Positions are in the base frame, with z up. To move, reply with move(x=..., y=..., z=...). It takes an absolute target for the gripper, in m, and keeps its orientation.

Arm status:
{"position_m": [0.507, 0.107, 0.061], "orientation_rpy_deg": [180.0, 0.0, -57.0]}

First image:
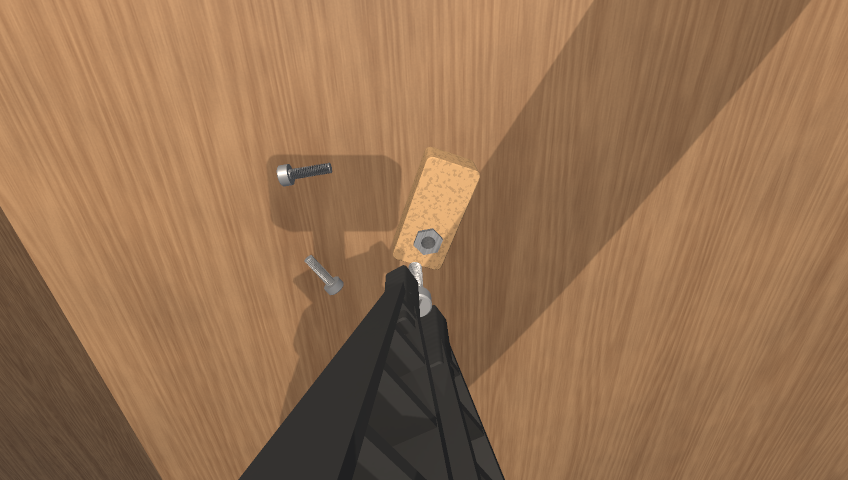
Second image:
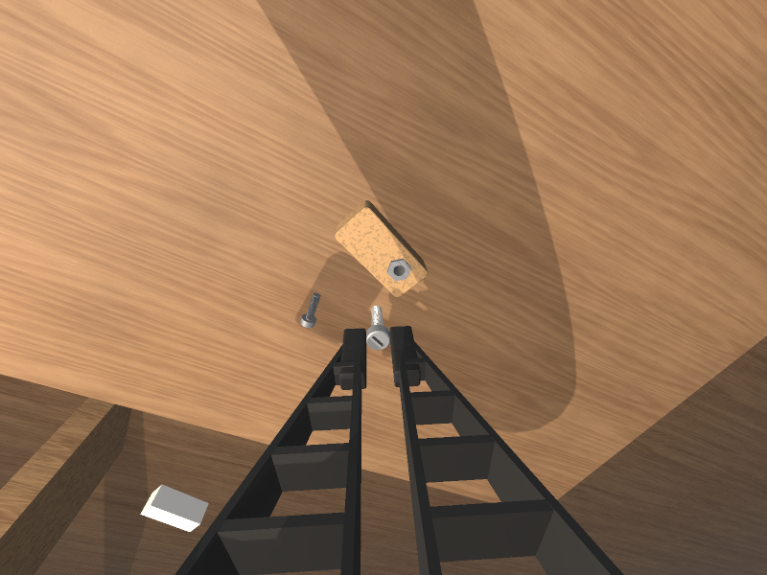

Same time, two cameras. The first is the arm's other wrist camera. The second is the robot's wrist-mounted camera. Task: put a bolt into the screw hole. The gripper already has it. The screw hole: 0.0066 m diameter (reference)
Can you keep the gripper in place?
move(x=0.507, y=0.107, z=0.061)
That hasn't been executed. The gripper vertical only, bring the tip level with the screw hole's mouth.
move(x=0.507, y=0.107, z=0.022)
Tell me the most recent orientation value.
[180.0, 0.0, -57.0]
